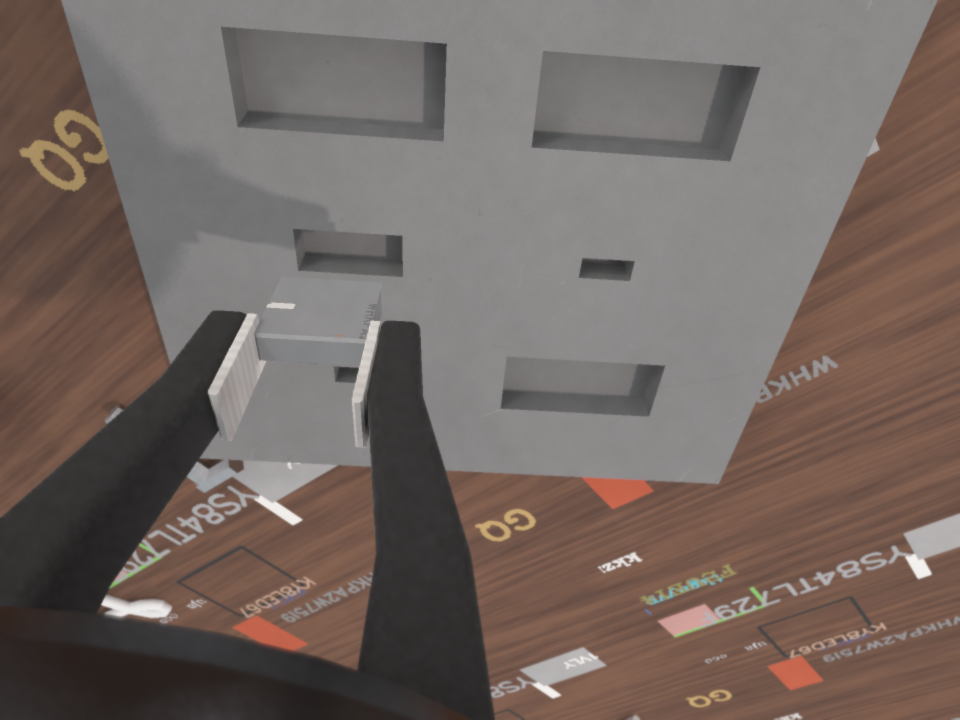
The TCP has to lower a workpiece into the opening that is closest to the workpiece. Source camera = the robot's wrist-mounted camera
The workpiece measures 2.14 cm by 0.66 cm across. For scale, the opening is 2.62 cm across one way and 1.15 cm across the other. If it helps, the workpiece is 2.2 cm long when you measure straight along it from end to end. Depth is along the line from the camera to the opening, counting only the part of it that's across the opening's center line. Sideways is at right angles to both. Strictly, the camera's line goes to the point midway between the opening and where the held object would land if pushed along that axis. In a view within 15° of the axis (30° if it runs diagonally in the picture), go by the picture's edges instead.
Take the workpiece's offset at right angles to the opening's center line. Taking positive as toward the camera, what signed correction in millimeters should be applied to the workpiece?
-2.0 mm
